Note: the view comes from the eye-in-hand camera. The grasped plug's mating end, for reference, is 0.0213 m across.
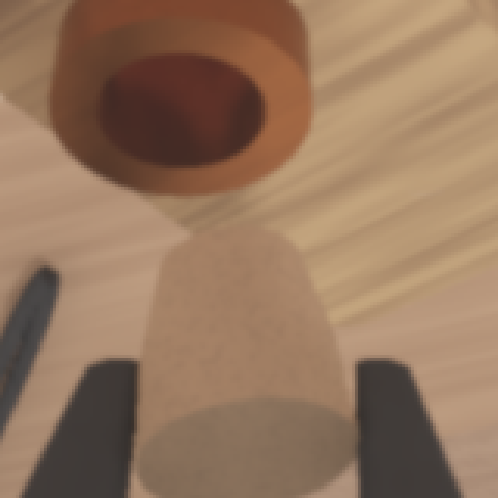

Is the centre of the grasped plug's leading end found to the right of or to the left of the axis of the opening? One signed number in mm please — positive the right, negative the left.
6.5
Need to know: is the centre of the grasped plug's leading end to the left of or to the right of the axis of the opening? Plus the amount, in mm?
Right, 6.5 mm
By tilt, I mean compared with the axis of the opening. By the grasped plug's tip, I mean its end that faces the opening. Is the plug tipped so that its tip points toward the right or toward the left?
Its tip points toward the left.
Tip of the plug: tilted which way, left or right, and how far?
5° to the left
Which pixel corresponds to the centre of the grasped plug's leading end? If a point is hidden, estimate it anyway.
(231, 270)
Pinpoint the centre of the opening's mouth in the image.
(181, 113)
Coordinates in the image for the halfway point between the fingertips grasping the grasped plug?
(248, 368)
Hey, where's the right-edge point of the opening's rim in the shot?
(266, 114)
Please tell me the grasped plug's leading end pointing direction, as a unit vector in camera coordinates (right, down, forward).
[-0.13, -0.63, 0.76]
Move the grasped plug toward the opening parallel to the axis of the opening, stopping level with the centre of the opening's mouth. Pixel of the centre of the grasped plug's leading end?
(232, 112)
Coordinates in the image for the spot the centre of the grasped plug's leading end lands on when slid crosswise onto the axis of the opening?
(173, 271)
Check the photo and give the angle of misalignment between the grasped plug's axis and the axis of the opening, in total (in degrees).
5°
